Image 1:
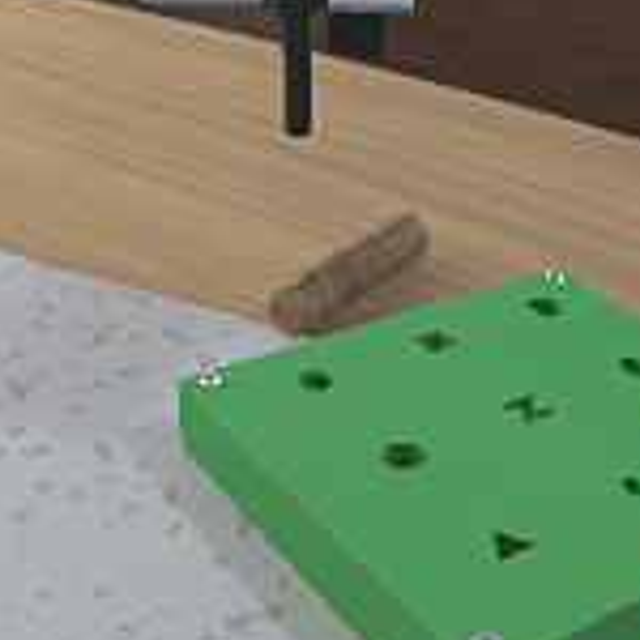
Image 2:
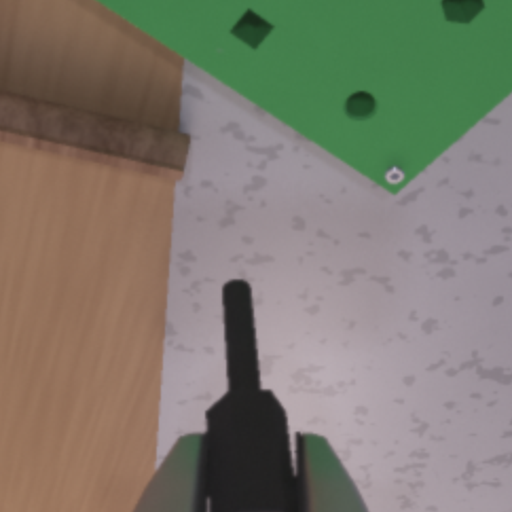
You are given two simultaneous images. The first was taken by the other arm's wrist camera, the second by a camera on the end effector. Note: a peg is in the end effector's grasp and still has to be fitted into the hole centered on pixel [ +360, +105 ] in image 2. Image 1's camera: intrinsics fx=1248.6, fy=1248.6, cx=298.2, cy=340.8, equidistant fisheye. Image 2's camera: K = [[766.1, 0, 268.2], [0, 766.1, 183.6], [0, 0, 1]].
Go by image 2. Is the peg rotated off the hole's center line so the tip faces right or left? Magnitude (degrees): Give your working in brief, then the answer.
Tip at [236, 287]
30 mm back along its center line: [246, 410]
If it were straight, that would be at [230, 411]
The difference has a component of 15.4 px right
At about 5.66 px/mm, that's 15.4 / 5.66 = 2.7 mm
Its rear end leans asin(2.7 / 30) = 5° that way, so its tip points left
=> Left, 5 degrees
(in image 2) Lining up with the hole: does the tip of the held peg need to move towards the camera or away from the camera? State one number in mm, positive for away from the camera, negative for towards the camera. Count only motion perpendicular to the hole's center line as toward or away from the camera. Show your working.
Image 2: tip at [236, 287], hole at [360, 105]
Image 1: tip at [298, 133], hole at [316, 379]
Let g be the gap along the axis, d the offset away from image 2's camera, and s the offset to the right in image 2
s ≈ -29.8 mm
In image 2 it looks 32.1 mm out along the axis: 0.55 g + 0.83 d + 0.12 s = 32.1
In image 1 it looks 55.1 mm out along the axis: 0.85 g + 0.14 d - 0.51 s = 55.1
Solving: g = 44.7 mm, d = 13.3 mm
=> -13.3
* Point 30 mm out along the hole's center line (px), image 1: [318, 256]
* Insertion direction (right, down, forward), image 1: [-0.01, 0.86, 0.50]
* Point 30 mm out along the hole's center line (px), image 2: [374, 183]
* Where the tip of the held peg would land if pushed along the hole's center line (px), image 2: [242, 157]
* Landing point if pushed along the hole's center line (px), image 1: [296, 308]
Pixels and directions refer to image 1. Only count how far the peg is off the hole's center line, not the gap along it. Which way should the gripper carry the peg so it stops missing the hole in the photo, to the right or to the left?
It should carry it to the right.
